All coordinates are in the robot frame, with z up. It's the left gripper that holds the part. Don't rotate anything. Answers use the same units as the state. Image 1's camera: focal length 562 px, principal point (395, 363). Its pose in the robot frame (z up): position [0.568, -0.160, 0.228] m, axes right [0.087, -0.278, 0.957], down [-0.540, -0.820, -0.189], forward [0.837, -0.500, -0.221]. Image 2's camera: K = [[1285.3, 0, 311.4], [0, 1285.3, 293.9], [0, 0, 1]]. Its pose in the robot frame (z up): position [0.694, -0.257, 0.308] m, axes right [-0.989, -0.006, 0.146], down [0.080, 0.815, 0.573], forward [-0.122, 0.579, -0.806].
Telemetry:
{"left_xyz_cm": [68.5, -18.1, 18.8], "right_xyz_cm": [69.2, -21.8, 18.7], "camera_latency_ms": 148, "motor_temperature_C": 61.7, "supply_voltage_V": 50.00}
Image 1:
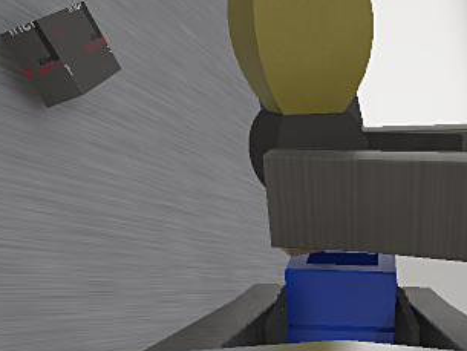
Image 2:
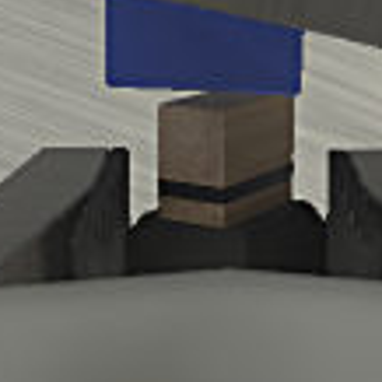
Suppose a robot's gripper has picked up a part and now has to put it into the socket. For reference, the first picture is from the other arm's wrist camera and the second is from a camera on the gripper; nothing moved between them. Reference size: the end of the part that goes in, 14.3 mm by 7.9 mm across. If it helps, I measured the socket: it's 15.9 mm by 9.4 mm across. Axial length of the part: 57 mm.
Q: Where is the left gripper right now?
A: [68.5, -18.1, 18.8]
